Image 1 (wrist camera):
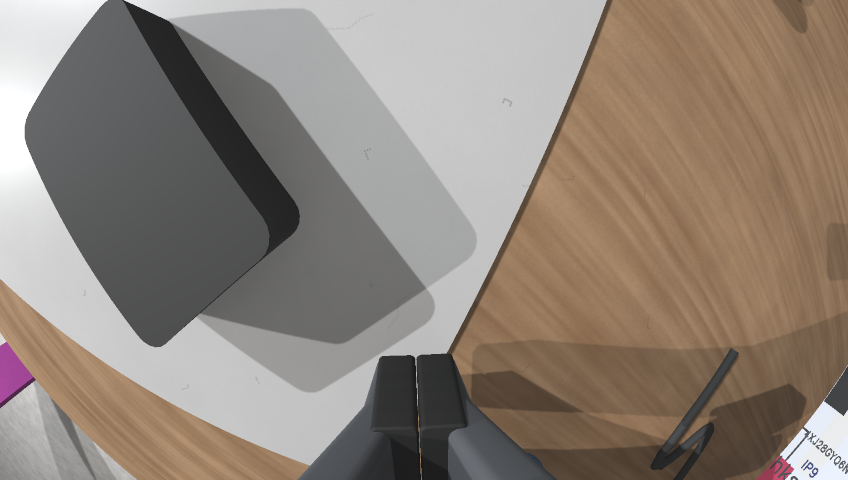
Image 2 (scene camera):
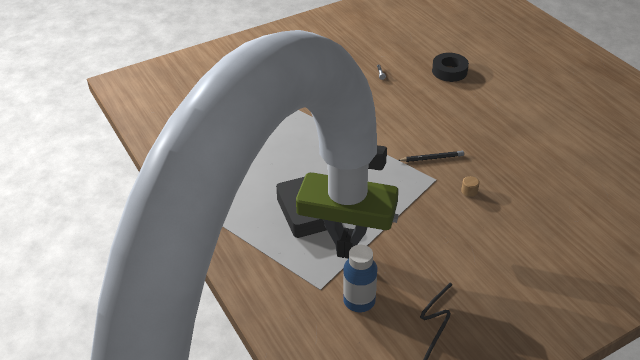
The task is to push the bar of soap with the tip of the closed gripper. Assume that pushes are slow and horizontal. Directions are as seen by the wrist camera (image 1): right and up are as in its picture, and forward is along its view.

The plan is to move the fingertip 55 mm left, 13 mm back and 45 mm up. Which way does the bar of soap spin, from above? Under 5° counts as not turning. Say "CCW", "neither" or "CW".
neither

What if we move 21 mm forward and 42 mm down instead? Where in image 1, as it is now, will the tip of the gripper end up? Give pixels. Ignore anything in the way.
(418, 470)
